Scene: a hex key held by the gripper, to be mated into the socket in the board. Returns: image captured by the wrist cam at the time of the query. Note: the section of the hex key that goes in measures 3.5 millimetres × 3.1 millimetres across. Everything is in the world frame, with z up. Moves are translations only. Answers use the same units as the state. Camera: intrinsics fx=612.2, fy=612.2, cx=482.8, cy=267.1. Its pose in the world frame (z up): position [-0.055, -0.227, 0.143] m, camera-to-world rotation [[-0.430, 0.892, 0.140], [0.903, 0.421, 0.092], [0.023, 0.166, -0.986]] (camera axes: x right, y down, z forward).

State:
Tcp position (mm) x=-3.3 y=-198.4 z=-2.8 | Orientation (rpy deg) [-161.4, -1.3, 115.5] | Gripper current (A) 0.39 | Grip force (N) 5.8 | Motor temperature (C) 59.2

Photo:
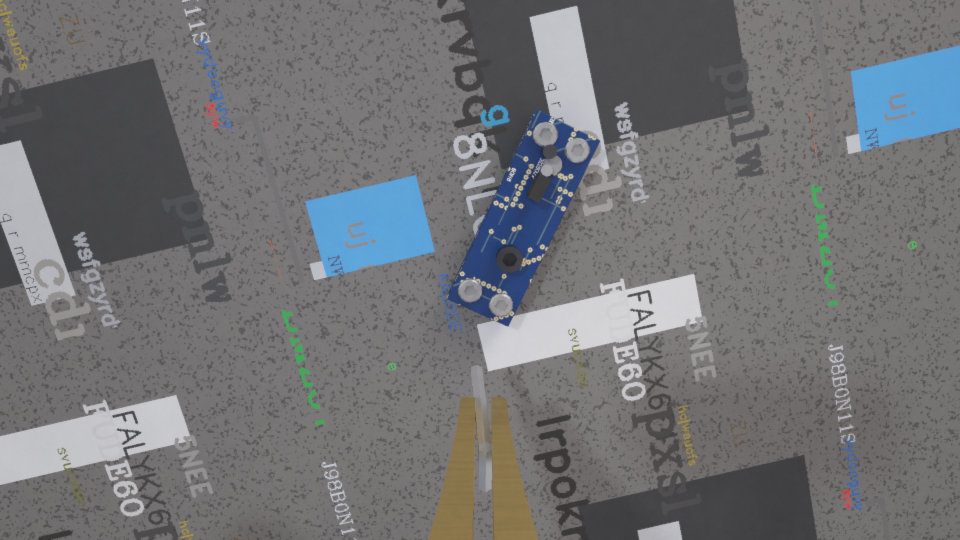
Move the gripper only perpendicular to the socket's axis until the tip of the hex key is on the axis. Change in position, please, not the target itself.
x=-30.3 y=-3.7 z=0.0

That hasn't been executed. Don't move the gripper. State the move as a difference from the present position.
x=0.0 y=0.0 z=0.0
